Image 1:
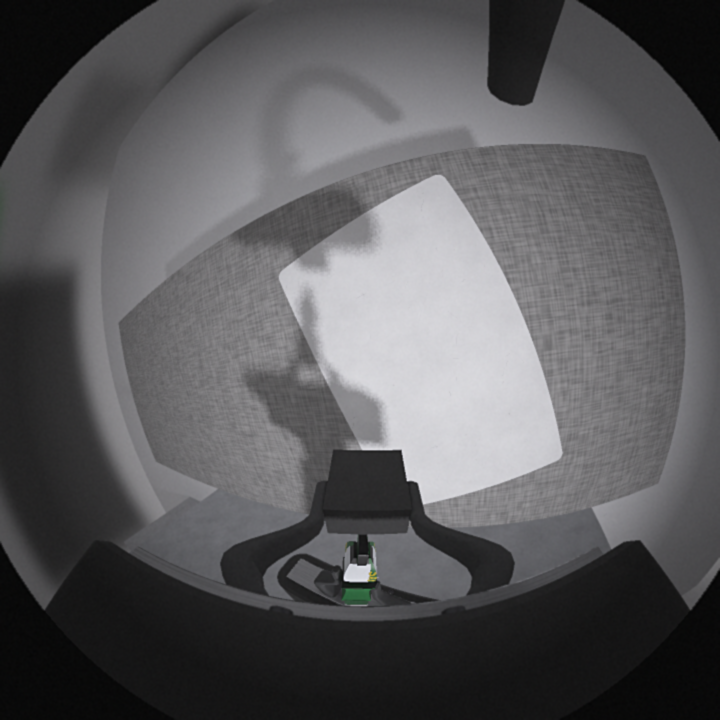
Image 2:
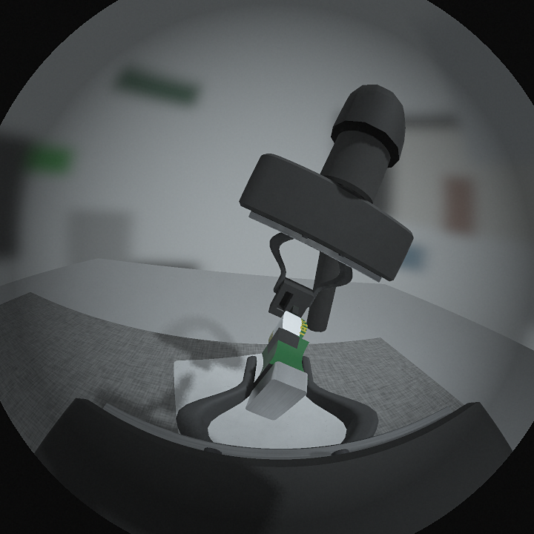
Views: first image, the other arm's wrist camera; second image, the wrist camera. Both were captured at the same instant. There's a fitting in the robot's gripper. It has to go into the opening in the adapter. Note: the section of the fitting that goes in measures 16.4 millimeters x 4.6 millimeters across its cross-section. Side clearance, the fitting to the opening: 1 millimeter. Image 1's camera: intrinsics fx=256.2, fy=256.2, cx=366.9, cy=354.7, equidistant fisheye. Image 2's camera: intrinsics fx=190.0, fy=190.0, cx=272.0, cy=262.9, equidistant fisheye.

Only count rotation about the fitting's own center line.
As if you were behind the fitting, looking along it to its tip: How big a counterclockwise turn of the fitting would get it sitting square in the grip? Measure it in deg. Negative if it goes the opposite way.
27
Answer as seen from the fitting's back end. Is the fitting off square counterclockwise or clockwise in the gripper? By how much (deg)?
Clockwise, 27°
